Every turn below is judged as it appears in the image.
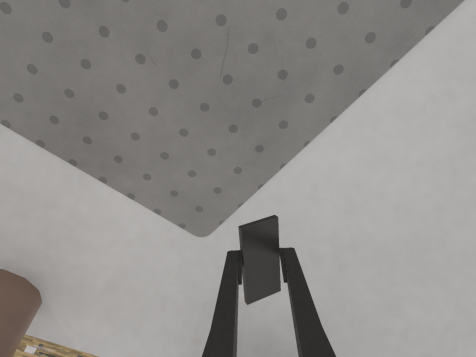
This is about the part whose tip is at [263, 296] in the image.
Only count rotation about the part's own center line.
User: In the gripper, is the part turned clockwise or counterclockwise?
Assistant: counterclockwise
